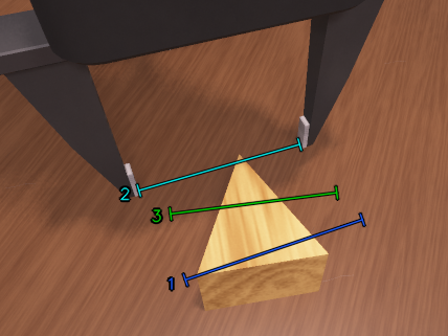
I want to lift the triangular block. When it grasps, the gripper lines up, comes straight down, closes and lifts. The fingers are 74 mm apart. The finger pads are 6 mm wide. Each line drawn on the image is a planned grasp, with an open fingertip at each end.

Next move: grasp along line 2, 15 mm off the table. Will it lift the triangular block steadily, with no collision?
No.
